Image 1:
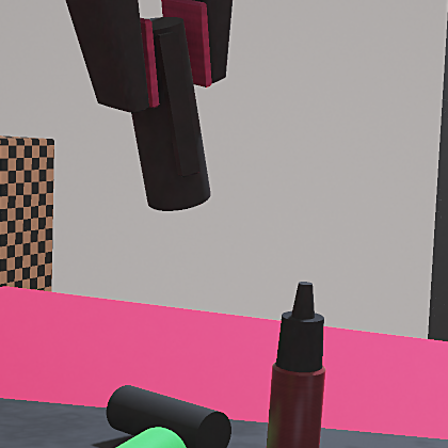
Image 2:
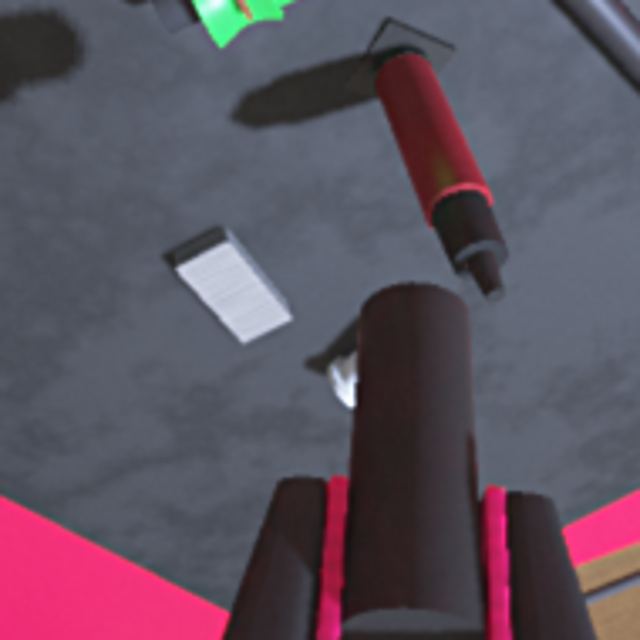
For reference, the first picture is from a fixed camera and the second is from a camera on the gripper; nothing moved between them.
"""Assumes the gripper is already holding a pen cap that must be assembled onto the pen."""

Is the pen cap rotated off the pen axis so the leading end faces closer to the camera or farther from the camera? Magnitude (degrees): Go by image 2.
farther, 6.6 degrees
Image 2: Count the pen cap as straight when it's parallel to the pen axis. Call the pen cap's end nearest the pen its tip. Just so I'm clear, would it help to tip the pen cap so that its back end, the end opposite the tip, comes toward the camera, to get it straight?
No
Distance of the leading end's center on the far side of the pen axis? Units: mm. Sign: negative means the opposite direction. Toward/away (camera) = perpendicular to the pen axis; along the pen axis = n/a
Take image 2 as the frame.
-28.3
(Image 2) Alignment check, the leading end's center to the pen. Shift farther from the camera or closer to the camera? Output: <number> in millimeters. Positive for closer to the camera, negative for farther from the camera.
-28.3
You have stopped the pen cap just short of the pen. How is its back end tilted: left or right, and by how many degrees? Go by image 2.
Left, 14.4°
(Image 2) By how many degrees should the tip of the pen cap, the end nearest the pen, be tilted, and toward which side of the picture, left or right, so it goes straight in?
14.4° to the left
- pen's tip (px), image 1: (305, 283)
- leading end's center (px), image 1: (179, 199)
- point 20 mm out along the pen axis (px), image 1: (311, 200)
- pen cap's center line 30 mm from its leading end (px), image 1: (158, 73)
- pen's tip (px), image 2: (495, 296)
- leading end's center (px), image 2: (414, 317)
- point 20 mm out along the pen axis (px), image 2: (537, 396)
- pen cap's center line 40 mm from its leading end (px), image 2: (411, 628)
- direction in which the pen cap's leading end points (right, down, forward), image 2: [0.06, -0.69, 0.72]
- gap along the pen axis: 18.2 mm
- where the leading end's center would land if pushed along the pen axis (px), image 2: (382, 220)
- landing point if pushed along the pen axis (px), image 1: (175, 276)
